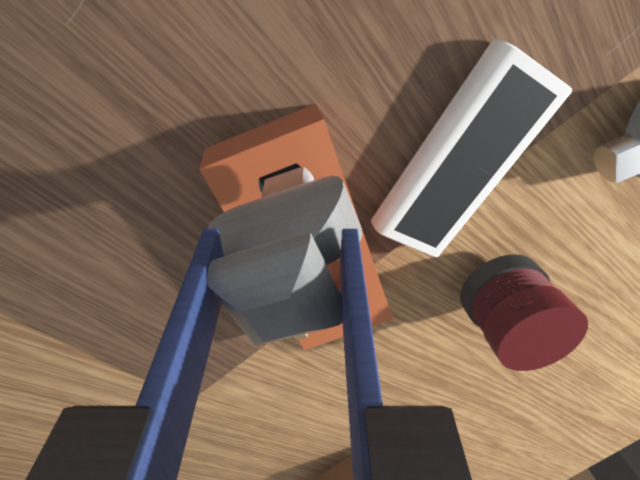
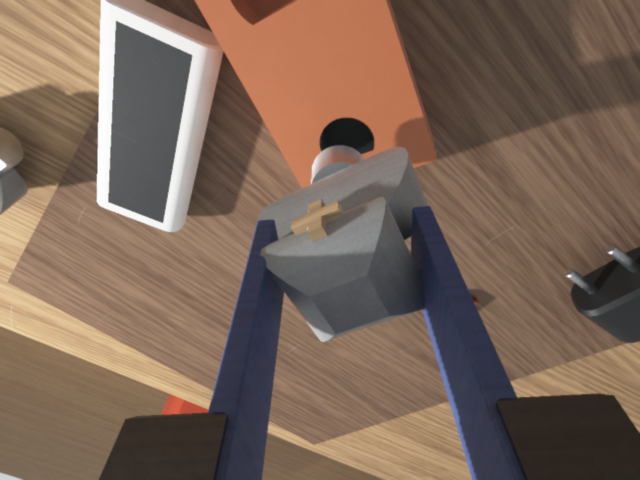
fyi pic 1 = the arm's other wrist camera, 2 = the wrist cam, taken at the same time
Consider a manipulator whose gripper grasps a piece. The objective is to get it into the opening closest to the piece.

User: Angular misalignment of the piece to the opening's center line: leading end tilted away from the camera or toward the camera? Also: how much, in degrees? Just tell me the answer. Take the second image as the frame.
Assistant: 6.1° away
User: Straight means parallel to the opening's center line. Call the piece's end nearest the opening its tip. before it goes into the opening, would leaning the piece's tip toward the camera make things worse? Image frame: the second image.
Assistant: no
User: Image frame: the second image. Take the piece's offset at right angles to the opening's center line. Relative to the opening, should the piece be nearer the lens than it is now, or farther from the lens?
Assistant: Nearer
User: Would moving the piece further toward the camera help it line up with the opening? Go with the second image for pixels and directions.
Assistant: Yes
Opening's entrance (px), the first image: (283, 182)
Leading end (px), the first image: (289, 184)
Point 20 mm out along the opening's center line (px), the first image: (286, 206)
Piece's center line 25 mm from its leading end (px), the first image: (285, 223)
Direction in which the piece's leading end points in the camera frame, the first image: [0.00, -0.61, 0.79]
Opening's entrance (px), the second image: (346, 143)
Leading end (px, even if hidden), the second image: (339, 170)
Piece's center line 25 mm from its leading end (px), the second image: (342, 206)
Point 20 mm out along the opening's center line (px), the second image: (342, 172)
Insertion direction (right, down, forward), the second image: [0.14, -0.64, 0.76]
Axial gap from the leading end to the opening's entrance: 0.011 m
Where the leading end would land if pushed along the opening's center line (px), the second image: (341, 155)
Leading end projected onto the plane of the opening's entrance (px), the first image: (287, 172)
